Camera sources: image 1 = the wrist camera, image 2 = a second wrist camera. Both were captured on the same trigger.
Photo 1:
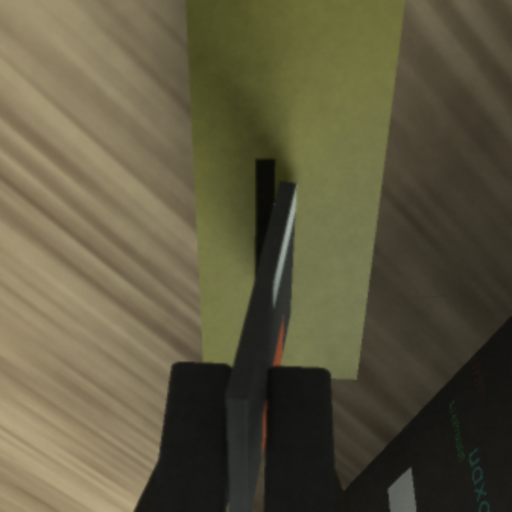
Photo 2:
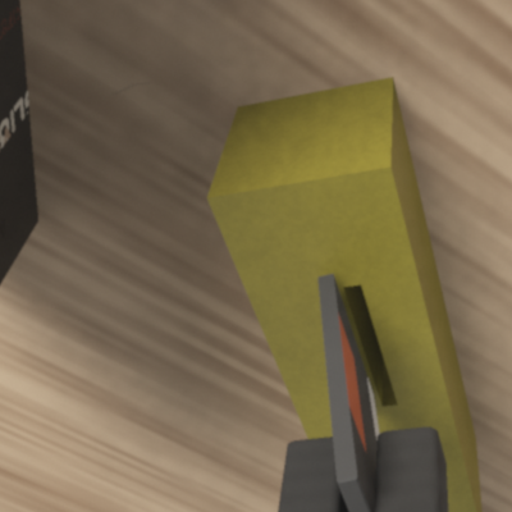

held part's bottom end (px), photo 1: [285, 251]
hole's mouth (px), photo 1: [264, 232]
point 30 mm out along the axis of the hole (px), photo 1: [256, 436]
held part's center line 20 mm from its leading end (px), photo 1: [258, 374]
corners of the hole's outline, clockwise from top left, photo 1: [255, 158], [275, 159], [271, 297], [254, 296]
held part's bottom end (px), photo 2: [347, 338]
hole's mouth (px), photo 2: [372, 349]
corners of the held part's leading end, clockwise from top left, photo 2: [317, 276], [333, 272], [373, 393], [359, 397]
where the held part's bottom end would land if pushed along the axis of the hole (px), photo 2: [347, 337]
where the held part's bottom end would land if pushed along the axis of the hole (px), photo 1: [285, 249]
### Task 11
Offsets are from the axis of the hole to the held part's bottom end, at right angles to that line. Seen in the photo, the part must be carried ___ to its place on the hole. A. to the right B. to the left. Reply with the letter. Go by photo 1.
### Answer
B
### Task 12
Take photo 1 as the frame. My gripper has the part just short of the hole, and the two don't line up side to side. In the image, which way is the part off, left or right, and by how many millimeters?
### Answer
Right, 3 mm
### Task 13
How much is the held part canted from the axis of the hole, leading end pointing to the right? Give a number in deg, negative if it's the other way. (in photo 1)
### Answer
9
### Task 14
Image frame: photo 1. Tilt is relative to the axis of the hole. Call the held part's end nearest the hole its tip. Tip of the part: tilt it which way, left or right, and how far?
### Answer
9° to the left
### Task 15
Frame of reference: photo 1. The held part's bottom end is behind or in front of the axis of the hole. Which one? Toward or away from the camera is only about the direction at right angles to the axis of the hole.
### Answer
behind
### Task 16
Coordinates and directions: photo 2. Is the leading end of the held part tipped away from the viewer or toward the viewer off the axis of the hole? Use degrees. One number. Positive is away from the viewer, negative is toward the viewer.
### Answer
2
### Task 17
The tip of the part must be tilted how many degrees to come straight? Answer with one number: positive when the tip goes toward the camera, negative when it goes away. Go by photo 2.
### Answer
+2°
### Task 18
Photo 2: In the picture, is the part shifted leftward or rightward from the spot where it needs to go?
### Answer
It's shifted leftward.
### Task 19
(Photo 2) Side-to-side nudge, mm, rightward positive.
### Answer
4 mm
